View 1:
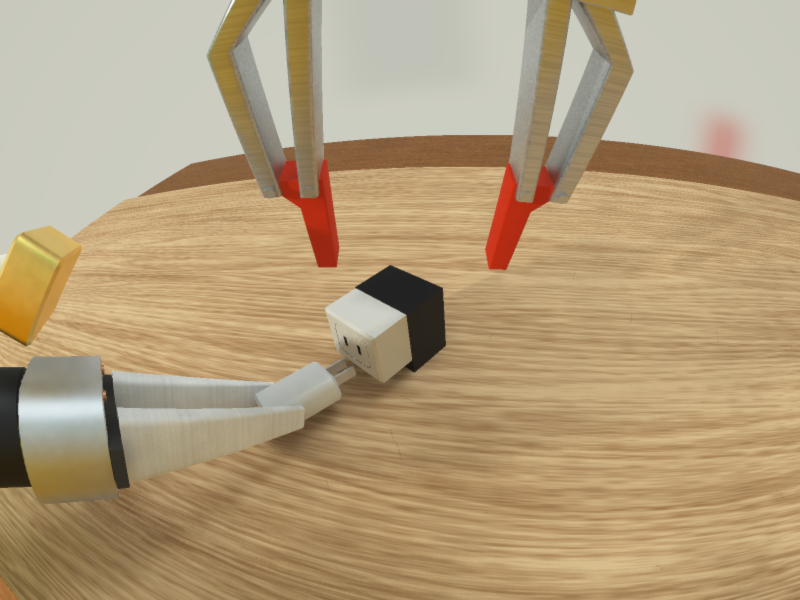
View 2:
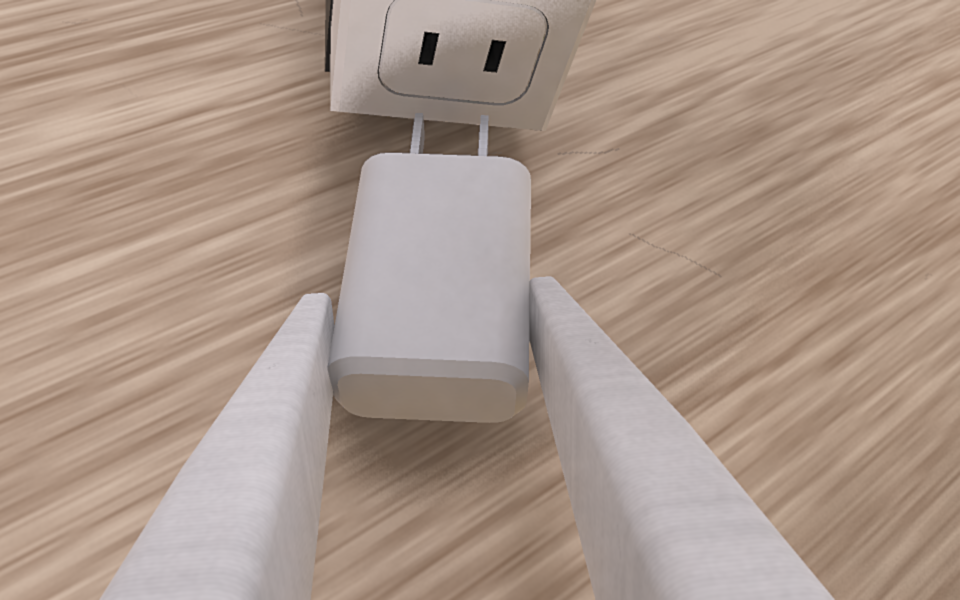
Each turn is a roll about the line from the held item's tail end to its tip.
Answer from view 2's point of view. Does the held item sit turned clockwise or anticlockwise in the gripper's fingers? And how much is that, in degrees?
0°
